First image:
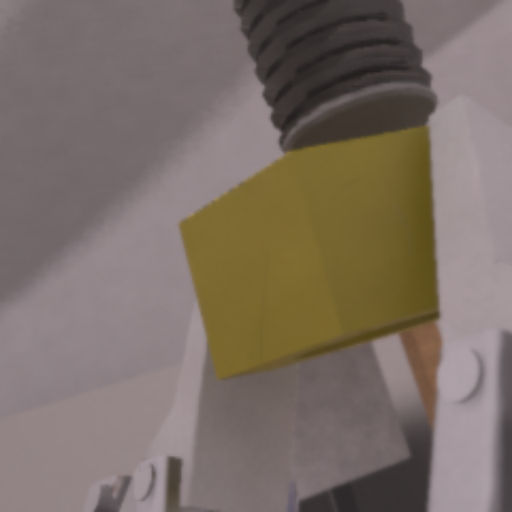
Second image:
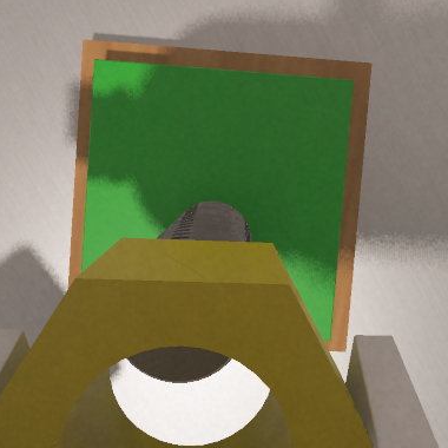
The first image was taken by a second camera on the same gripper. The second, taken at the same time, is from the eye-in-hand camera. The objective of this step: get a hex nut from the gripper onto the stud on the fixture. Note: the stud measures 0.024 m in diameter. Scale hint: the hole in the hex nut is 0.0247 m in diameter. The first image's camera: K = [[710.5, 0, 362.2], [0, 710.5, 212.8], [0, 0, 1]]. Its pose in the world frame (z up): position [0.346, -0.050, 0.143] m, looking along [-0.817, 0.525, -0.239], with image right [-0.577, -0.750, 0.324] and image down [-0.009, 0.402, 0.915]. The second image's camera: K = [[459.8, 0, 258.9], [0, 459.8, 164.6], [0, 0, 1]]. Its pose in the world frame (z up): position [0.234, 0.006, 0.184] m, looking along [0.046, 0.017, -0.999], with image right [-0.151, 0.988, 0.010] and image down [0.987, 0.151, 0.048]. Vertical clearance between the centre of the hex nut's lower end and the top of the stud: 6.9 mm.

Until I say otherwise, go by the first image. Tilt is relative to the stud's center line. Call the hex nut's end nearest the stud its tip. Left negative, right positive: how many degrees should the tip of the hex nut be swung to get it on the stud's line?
-2°
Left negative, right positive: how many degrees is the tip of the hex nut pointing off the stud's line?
2°
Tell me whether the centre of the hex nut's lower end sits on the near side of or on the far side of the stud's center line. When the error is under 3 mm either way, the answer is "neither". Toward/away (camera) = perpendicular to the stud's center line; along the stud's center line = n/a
neither
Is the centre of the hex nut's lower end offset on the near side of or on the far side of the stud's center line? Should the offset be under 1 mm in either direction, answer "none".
Near side
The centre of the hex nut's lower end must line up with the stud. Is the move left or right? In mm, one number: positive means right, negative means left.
+6
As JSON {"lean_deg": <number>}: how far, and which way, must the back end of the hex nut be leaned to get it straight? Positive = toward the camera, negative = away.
{"lean_deg": 2}
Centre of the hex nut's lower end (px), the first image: (339, 188)
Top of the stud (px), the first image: (363, 133)
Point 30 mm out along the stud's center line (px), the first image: (437, 336)
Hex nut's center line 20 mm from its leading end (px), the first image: (382, 329)
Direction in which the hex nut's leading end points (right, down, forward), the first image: [-0.29, -0.93, 0.21]
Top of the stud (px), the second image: (178, 317)
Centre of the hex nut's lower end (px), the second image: (192, 366)
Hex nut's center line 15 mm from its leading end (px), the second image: (182, 428)
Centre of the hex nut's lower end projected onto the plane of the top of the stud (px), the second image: (198, 346)
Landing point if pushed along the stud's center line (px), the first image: (324, 143)
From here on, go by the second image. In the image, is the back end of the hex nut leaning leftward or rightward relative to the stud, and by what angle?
Rightward, 3°
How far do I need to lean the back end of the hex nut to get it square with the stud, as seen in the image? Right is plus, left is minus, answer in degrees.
-3°
